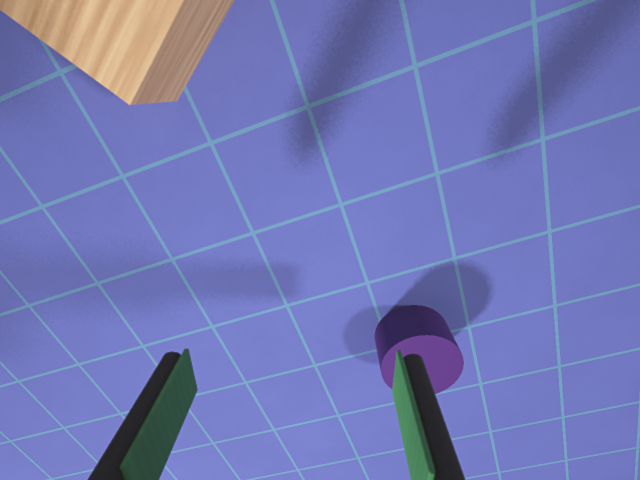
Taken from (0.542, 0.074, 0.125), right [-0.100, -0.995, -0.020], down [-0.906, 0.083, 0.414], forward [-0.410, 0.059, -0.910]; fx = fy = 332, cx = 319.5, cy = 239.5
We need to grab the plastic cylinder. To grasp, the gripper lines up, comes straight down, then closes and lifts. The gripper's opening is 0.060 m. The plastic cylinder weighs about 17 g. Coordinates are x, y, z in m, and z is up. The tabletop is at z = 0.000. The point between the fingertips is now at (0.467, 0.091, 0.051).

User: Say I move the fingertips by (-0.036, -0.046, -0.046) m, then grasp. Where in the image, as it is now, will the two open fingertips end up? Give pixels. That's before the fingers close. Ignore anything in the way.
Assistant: (346, 345) and (477, 346)

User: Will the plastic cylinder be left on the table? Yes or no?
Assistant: No
